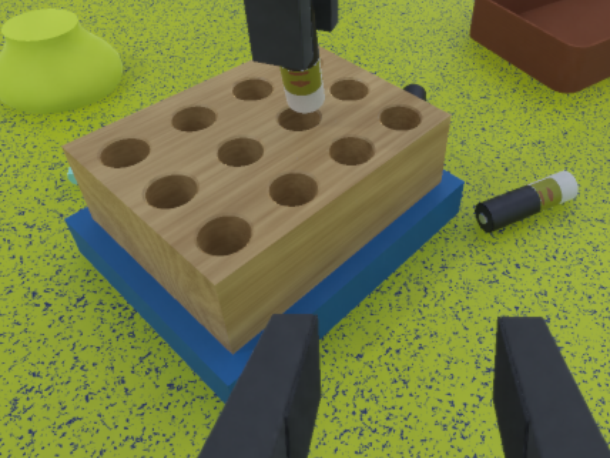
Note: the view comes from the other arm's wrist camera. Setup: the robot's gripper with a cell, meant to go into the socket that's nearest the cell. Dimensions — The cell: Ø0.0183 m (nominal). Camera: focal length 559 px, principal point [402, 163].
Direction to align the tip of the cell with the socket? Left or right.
left
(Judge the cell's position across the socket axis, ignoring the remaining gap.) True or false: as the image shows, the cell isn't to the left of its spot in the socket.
True
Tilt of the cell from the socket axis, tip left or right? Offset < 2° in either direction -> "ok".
right
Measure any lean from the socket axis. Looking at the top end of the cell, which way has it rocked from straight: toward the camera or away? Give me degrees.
Toward the camera, 16°
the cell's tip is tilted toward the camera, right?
no
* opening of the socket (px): [299, 117]
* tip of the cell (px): [305, 98]
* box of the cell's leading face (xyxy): [286, 83, 324, 113]
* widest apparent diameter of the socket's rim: 42 px
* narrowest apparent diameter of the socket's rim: 25 px
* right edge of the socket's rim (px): [320, 116]
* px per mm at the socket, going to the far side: 1.2
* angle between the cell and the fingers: 17°
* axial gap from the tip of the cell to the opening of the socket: 12.1 mm
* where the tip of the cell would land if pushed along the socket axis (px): [307, 118]
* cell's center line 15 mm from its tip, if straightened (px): [304, 71]
